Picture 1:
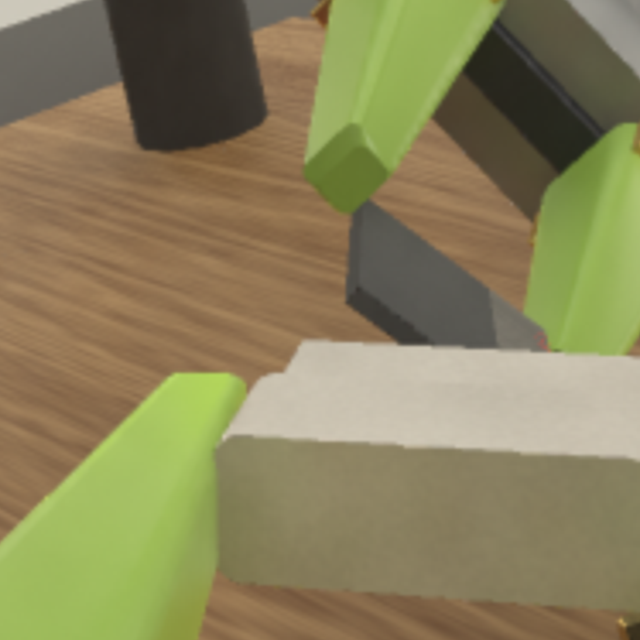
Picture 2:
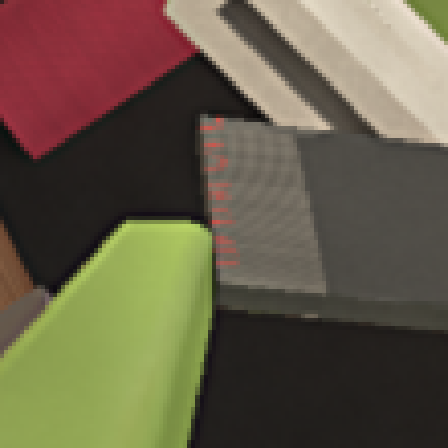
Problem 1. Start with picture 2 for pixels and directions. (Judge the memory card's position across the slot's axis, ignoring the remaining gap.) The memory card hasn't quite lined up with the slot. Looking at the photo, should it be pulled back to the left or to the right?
It should be pulled back to the left.
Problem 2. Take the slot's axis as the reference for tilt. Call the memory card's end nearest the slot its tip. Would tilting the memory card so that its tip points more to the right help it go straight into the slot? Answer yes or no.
yes
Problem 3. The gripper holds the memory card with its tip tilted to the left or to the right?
The tip is tilted to the left.
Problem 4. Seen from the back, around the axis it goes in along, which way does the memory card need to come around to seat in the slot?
Clockwise
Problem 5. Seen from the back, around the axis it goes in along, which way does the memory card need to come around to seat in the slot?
Clockwise
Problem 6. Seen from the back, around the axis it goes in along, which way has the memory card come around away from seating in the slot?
Counterclockwise
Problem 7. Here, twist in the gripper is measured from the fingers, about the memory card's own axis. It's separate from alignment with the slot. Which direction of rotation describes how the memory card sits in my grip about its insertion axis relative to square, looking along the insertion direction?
Clockwise
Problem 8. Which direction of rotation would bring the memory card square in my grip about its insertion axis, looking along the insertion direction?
Counterclockwise
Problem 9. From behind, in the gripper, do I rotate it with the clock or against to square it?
against
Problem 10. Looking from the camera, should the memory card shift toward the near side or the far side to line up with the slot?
Near side
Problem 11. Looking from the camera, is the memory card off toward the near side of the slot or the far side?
Far side
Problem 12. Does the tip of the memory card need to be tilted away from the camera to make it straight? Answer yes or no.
yes
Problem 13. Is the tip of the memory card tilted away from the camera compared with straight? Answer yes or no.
no
